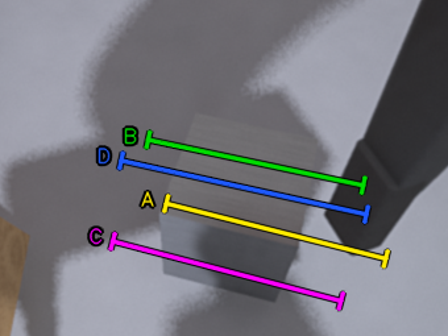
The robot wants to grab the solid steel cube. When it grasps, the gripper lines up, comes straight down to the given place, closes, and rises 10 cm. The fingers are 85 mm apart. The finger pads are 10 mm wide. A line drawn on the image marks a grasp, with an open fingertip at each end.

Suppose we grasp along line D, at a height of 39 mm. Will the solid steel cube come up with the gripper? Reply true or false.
true
